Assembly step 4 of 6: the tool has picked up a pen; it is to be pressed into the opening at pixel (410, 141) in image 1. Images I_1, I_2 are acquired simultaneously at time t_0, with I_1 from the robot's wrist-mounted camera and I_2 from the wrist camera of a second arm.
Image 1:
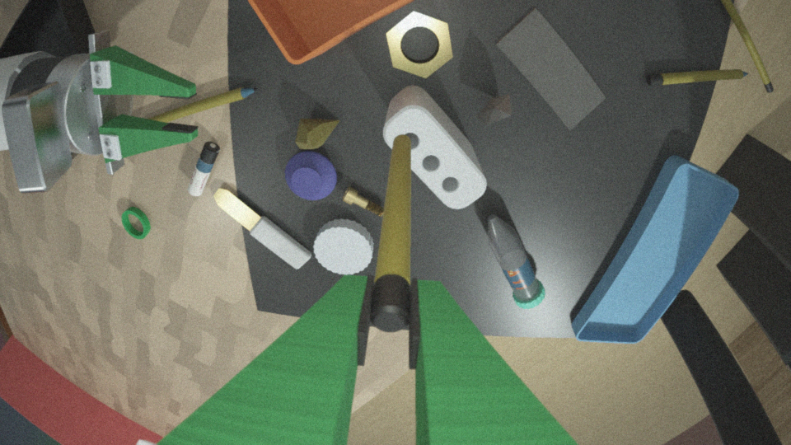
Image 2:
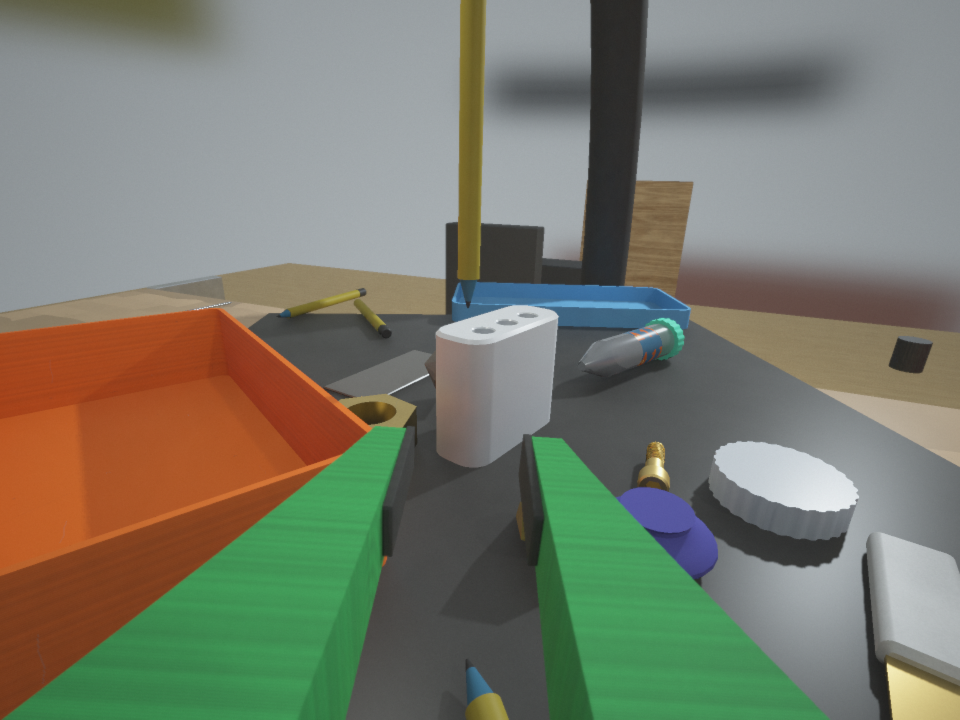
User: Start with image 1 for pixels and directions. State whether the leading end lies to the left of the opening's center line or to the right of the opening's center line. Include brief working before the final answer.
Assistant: Leading end at (402, 134), opening at (410, 141)
Gap along the axis ≈ 11.2 mm
Pushed straight in, it lands at (403, 128)
Its miss has a component of 7.5 px to the left
Scale that way ≈ 1.78 px/mm
Offset = 7.5 / 1.78 = 4.2 mm
Final answer: left
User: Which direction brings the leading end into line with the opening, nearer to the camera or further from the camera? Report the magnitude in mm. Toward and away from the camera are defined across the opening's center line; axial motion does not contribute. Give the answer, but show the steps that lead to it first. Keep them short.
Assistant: Image 1: leading end at (402, 134), opening at (410, 141)
Image 2: leading end at (468, 308), opening at (483, 330)
Let g be the gap along the axis, d the offset away from image 1's camera, and s the offset to the right in image 1
s ≈ -4.2 mm
In image 1 it looks -3.4 mm out along the axis: 0.34 g + 0.94 d + 0.03 s = -3.4
In image 2 it looks 9.2 mm out along the axis: 0.96 g + 0.05 d + 0.28 s = 9.2
Solving: g = 11.2 mm, d = -7.5 mm
Final answer: 7.5 mm further
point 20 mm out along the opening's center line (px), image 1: (410, 154)
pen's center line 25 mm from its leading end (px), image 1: (401, 151)
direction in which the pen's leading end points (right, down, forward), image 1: [0.03, -0.54, 0.84]
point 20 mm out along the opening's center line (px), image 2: (484, 285)
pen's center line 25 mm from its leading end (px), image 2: (469, 248)
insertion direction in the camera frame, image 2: [-0.03, 0.94, 0.34]
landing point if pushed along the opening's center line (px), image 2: (467, 333)
